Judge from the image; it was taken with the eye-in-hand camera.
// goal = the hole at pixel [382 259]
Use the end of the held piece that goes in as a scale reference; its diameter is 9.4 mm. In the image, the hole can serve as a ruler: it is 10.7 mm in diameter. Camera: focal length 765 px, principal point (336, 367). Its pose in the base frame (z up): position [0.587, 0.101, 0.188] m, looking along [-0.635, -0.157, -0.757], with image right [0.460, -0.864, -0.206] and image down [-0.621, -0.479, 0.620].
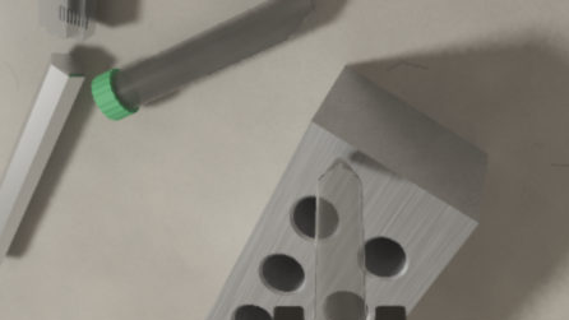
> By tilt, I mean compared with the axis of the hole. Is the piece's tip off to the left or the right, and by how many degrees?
The left, 15°

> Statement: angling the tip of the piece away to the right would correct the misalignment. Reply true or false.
true

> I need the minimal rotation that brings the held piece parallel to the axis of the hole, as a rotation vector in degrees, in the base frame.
[-16, 6, 0]

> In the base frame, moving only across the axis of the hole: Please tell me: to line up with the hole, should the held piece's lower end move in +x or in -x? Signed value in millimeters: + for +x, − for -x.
-16.4

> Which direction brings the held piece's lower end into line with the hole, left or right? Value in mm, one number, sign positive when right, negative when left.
16.7

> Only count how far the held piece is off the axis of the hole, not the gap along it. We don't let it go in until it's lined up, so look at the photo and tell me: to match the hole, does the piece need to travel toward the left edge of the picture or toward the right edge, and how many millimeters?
Toward the right edge, 16.7 mm

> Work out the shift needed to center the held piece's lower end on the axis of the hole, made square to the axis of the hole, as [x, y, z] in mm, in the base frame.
[-16.4, -19.9, 0.0]

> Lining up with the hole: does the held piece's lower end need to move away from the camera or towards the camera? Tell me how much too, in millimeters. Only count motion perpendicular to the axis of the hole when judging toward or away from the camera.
away, 19.7 mm

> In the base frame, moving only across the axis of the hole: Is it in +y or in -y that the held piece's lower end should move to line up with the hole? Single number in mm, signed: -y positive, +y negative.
19.9

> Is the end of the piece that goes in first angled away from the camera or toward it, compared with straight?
toward

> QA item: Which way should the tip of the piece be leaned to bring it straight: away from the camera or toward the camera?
The tip should be leaned 9° away from the camera.
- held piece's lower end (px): (339, 161)
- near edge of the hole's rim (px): (390, 240)
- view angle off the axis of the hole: 32°
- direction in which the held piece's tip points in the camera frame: [0.00, -0.79, 0.62]
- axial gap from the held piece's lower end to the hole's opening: 2.0 mm
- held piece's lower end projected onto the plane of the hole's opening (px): (341, 157)
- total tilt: 17°
